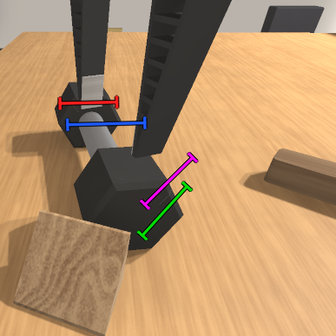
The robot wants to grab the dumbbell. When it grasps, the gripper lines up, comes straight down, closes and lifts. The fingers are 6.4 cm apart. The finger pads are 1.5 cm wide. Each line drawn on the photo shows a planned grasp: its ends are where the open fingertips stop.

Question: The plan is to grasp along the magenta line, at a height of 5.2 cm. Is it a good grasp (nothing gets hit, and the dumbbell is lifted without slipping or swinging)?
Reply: No.
